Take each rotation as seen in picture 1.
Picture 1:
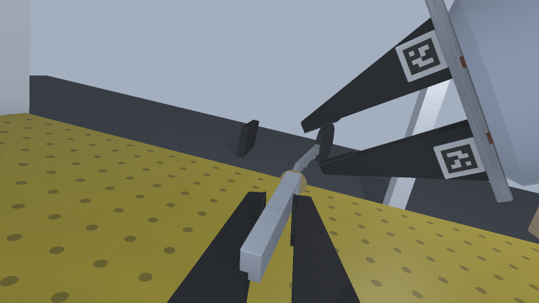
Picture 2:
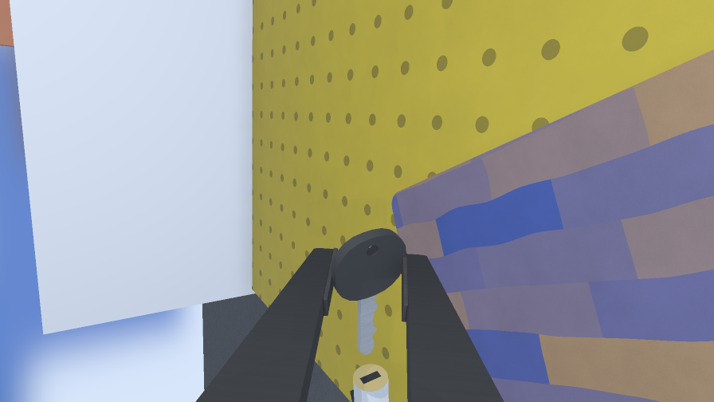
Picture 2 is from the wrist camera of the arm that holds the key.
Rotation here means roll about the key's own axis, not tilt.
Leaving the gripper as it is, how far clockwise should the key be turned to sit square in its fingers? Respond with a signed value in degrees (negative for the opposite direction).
-31
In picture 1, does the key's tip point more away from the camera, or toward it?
Toward
